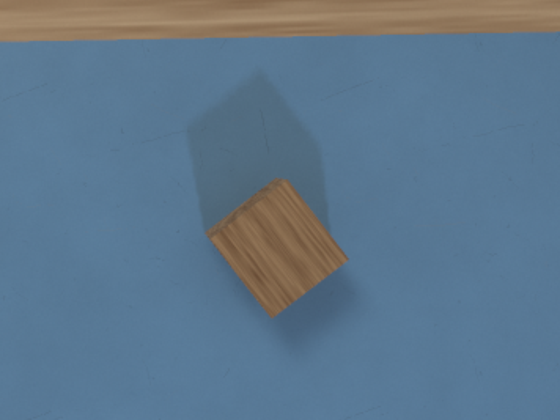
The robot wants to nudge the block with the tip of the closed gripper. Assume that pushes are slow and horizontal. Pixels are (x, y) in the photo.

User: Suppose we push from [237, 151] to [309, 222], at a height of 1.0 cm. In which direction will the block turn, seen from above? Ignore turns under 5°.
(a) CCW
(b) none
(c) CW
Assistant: c
